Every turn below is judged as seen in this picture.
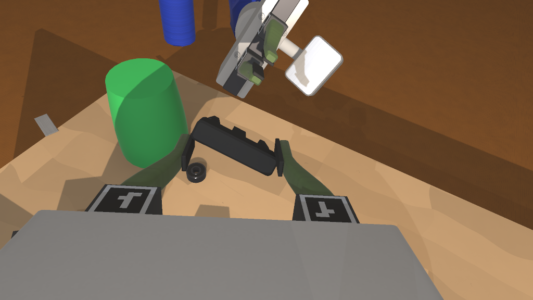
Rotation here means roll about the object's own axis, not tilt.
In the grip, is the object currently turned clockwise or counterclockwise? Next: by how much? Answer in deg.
Clockwise, 24 deg
